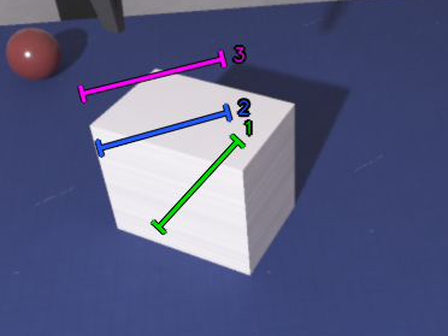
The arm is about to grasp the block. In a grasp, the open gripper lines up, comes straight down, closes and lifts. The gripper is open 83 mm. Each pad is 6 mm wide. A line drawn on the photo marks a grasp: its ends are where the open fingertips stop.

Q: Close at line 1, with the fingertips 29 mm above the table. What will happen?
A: It's held firmly, and lifts cleanly.
